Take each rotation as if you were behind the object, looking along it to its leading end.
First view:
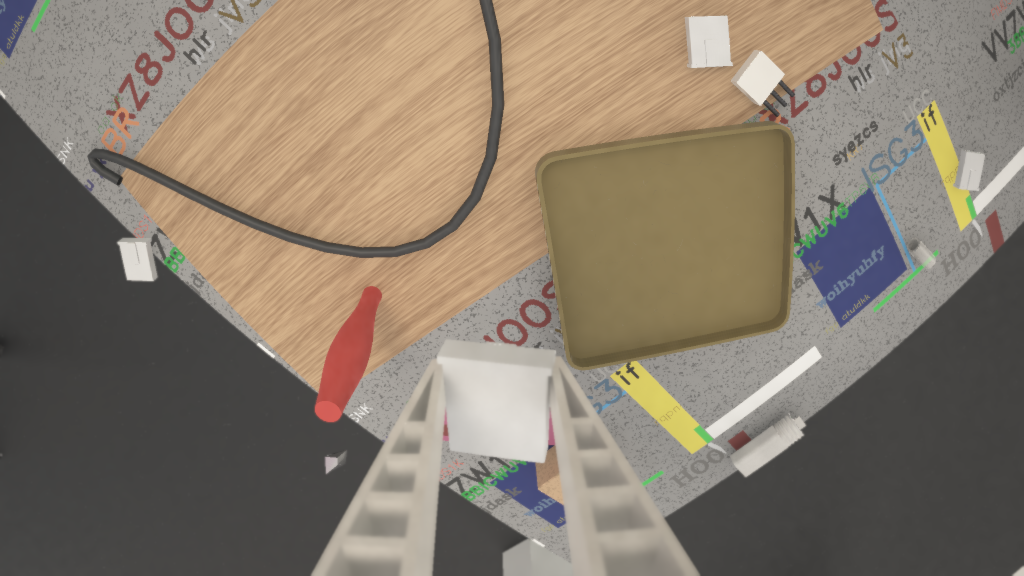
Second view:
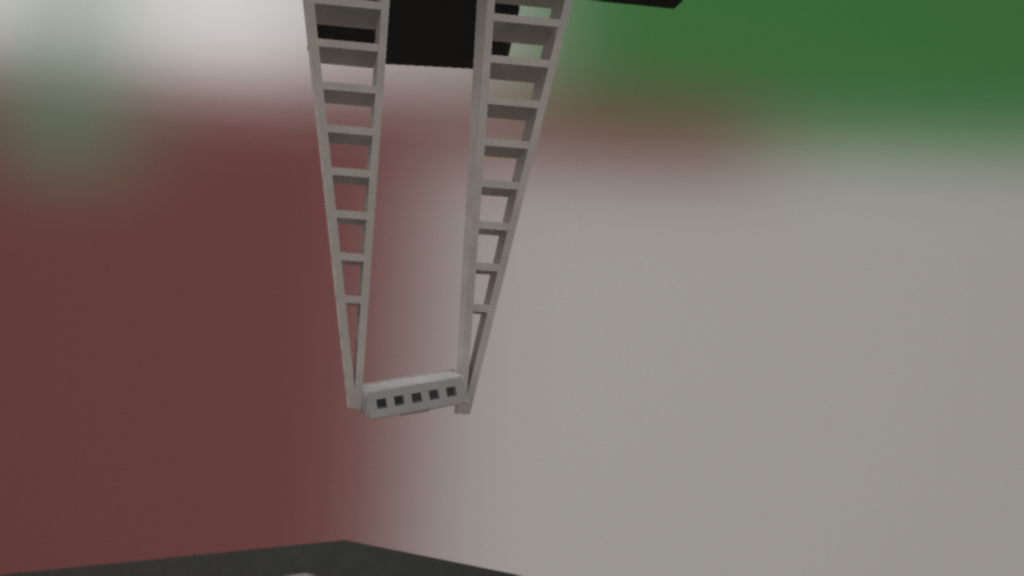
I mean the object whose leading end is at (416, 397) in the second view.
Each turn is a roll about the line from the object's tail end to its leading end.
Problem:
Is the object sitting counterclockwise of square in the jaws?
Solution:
No
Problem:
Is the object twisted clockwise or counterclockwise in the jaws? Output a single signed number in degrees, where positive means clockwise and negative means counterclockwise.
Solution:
13.0
